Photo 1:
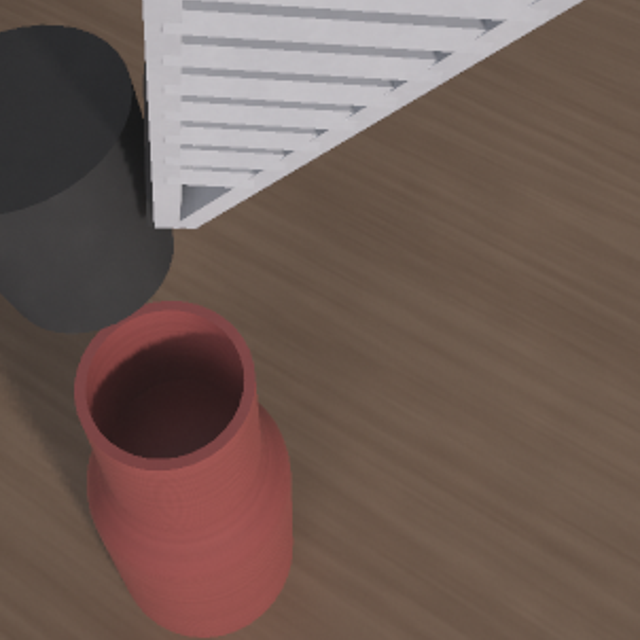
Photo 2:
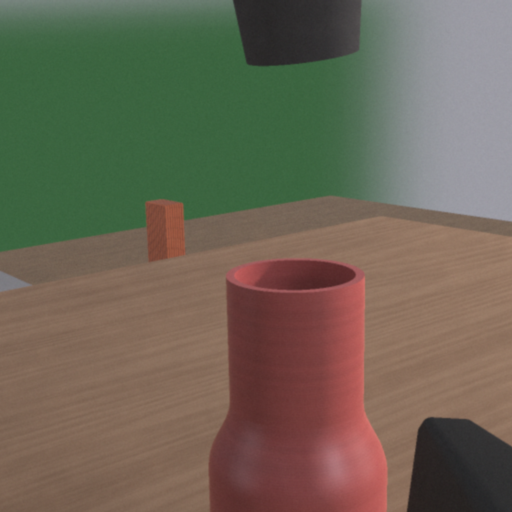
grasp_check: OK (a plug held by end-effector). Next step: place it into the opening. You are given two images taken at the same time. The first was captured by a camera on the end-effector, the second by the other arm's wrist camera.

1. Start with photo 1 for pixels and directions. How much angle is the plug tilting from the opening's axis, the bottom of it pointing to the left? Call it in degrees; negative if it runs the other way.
-7
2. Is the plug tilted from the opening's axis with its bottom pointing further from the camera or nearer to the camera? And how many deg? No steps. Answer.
nearer, 5 deg
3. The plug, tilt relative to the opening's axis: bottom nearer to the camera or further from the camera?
nearer
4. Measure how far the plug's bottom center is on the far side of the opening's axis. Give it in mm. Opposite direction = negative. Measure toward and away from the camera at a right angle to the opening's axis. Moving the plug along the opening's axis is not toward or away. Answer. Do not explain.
-1.4
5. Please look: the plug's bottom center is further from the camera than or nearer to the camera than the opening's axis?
nearer
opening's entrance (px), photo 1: (164, 381)
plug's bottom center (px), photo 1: (89, 256)
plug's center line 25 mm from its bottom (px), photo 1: (15, 120)
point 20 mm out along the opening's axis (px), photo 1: (149, 320)
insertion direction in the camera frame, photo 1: [0.03, 0.59, 0.81]
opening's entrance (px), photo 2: (294, 274)
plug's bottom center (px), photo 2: (302, 55)
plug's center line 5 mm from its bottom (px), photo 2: (299, 27)
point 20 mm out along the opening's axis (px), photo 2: (293, 173)
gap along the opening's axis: 42.0 mm
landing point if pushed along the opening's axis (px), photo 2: (303, 280)
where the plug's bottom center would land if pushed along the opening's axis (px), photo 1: (135, 400)
